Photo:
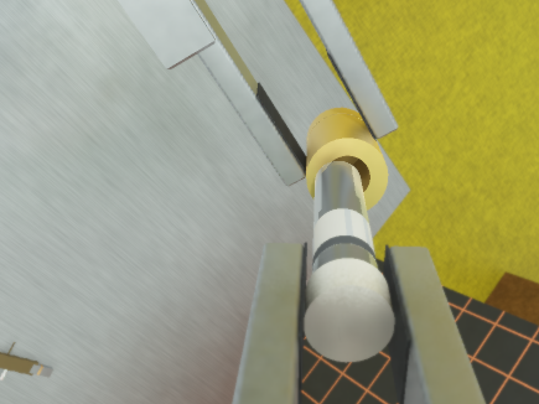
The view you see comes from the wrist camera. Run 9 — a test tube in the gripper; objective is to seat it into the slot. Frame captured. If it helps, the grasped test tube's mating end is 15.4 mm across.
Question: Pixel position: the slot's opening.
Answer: (347, 177)
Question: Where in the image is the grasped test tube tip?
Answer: (337, 181)
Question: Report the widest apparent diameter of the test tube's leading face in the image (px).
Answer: 42 px
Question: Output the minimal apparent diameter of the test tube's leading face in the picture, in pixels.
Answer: 39 px
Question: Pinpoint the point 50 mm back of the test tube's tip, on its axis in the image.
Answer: (343, 251)
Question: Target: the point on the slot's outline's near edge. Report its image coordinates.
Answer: (343, 156)
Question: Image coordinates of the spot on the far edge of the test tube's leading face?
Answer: (341, 200)
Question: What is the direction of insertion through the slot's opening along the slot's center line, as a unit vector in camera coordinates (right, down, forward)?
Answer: [-0.03, -0.36, 0.93]
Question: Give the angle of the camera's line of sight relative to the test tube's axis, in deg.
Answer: 21 degrees
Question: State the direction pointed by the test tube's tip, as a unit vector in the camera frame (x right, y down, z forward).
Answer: [-0.01, -0.38, 0.92]
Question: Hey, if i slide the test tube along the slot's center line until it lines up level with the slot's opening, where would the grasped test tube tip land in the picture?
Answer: (336, 174)
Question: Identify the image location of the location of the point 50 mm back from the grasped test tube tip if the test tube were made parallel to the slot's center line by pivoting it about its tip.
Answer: (347, 246)
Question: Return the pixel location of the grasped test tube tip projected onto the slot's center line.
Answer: (348, 185)
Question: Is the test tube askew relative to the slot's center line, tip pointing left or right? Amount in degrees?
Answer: Right, 1 degree
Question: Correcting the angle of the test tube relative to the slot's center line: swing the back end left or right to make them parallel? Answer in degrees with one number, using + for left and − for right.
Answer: -1
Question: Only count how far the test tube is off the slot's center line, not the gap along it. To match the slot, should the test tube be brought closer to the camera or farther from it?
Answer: Farther
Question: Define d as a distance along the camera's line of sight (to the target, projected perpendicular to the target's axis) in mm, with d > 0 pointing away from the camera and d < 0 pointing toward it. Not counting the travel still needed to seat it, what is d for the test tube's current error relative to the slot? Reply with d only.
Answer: -1.8
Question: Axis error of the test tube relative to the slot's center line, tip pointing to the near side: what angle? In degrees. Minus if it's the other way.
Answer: 1
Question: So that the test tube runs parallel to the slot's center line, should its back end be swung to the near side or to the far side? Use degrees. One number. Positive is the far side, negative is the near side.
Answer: -1
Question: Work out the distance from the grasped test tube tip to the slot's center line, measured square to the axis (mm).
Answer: 3.8 mm
